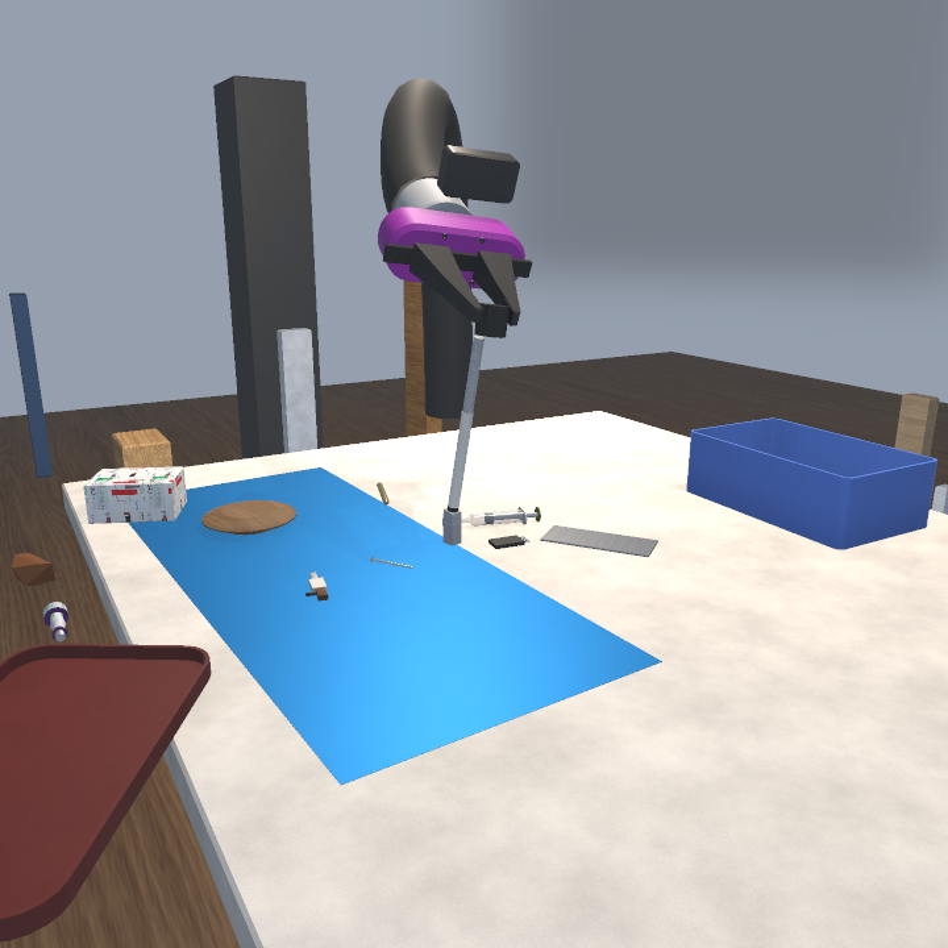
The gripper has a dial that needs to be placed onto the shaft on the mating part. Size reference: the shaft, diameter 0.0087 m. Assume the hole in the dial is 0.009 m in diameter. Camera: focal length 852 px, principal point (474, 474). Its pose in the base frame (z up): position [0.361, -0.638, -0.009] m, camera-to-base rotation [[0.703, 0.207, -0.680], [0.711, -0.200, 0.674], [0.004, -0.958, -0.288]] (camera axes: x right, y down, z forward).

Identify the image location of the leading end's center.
(490, 335)
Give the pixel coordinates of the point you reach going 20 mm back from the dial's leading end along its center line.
(493, 309)
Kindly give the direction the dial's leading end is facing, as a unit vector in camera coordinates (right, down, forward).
[-0.11, 0.96, 0.25]
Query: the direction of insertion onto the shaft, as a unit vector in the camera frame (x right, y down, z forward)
[-0.14, 0.90, 0.42]
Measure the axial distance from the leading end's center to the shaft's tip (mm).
5 mm
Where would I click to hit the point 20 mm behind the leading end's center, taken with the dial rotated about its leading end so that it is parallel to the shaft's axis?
(494, 310)
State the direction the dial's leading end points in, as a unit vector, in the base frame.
[-0.05, -0.11, -0.99]
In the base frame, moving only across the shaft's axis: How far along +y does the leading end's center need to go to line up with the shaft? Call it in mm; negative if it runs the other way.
2
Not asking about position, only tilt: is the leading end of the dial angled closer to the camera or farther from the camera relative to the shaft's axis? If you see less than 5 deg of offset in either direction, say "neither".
Closer
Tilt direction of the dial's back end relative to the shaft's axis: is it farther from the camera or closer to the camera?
Farther
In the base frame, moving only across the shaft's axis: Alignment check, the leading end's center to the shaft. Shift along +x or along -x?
-x
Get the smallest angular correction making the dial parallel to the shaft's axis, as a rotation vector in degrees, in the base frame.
[6, 9, -1]
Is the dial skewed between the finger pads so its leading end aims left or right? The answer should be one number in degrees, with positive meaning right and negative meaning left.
0
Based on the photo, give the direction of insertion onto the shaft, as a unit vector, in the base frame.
[-0.20, 0.00, -0.98]
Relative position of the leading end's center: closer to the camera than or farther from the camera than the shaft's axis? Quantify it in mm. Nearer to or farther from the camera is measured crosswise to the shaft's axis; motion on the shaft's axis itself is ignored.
Unclear from this view: probably between 21 mm closer and 5 mm closer. I'd look again from closer, or from another side.
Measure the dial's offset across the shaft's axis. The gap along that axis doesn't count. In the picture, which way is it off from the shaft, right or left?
right
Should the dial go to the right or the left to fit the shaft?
It should go to the left.
